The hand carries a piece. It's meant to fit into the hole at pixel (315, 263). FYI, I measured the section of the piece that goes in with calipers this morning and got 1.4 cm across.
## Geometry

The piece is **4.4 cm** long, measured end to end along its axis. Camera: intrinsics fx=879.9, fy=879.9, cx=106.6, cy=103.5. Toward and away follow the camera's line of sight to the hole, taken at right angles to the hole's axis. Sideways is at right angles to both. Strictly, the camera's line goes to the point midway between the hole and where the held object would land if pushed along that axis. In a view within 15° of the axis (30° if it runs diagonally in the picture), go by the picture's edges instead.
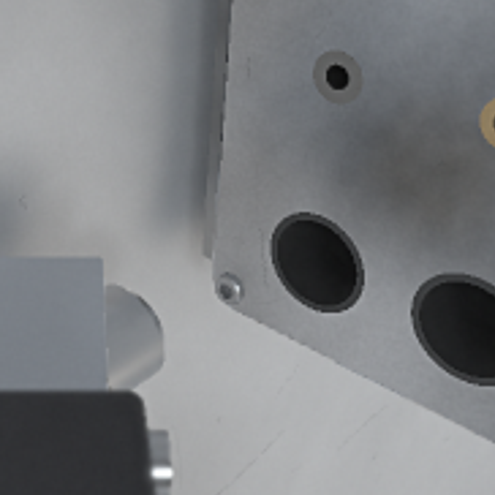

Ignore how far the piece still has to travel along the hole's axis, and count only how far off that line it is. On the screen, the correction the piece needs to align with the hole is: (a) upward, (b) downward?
(b) downward
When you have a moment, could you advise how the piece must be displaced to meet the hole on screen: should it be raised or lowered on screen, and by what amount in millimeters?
Lowered, 7 mm
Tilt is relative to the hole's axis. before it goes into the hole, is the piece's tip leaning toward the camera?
yes
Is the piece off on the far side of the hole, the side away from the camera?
Yes
